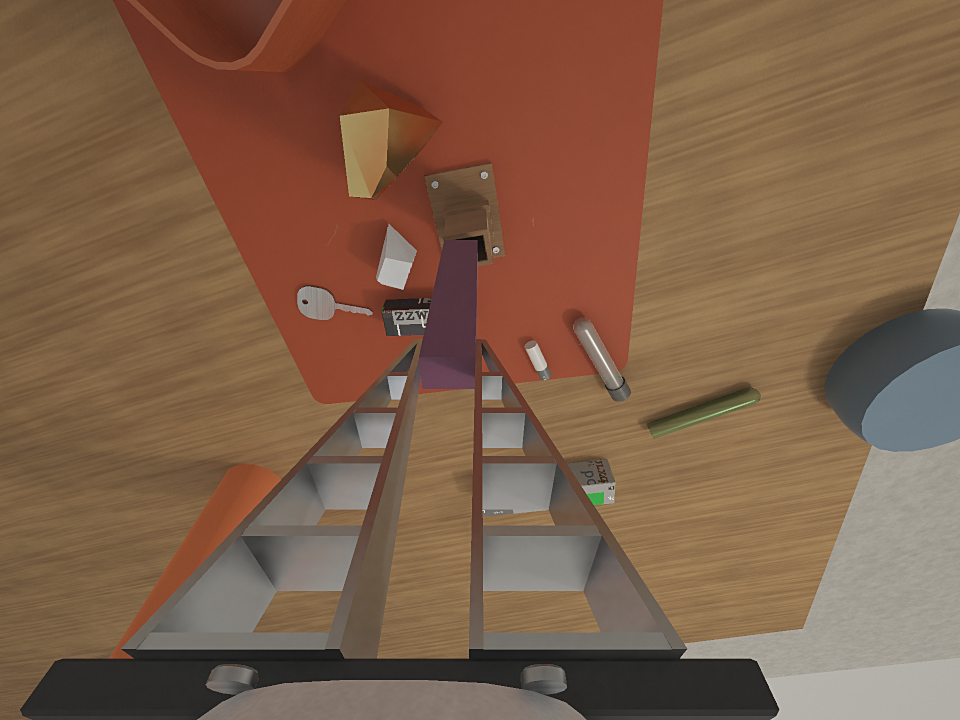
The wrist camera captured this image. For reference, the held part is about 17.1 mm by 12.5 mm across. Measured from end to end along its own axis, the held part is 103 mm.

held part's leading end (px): [461, 251]
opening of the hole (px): [468, 250]
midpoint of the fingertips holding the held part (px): [450, 344]
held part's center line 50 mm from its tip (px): [456, 295]
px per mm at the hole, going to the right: 1.9
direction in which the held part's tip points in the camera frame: [0.00, -0.59, 0.81]
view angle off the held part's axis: 21°
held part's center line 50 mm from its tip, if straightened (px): [457, 294]
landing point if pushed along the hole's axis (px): [461, 251]
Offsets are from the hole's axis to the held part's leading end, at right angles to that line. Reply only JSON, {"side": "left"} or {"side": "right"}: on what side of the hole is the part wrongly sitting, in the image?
{"side": "left"}
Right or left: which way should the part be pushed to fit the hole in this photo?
It should be pushed to the right.
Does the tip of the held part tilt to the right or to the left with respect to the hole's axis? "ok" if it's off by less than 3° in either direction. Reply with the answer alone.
ok
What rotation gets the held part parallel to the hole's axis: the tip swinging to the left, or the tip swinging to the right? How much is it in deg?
0°
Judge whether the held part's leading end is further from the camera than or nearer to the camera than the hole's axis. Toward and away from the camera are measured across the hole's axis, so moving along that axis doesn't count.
further
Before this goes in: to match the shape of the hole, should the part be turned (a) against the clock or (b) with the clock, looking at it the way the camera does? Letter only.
a
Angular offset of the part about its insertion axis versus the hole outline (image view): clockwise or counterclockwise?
clockwise
